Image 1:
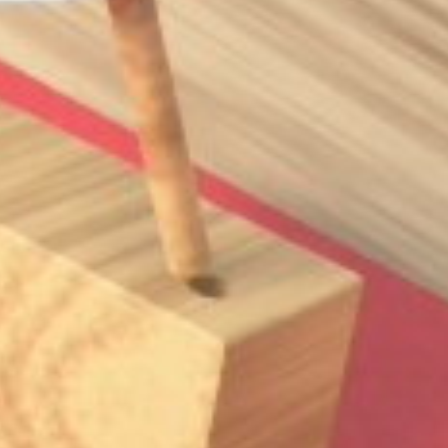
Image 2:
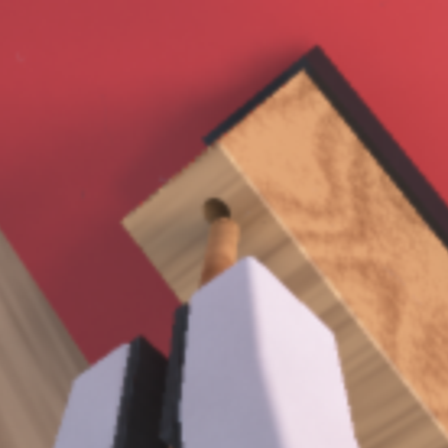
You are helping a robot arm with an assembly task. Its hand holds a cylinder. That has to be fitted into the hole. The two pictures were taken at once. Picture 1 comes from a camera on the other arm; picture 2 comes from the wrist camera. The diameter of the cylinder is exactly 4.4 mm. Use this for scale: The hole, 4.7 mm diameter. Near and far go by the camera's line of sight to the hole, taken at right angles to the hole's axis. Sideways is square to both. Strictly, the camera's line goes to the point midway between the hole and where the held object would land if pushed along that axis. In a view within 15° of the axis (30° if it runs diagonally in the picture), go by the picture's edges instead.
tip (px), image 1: [191, 268]
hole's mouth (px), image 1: [210, 286]
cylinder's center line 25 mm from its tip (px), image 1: [138, 35]
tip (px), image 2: [224, 230]
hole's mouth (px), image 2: [216, 212]
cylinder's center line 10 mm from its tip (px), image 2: [219, 264]
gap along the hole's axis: 0.8 mm
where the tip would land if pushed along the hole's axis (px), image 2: [226, 227]
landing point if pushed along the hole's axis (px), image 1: [190, 275]
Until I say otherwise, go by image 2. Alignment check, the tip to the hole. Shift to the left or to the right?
left
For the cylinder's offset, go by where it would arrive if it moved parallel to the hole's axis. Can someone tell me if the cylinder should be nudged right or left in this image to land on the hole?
It should be nudged left.
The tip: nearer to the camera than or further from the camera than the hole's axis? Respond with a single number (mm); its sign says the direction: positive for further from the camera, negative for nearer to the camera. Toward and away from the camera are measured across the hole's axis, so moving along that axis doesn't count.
0.5
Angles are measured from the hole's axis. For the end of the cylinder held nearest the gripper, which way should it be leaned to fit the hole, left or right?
left
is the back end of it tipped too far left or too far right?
right
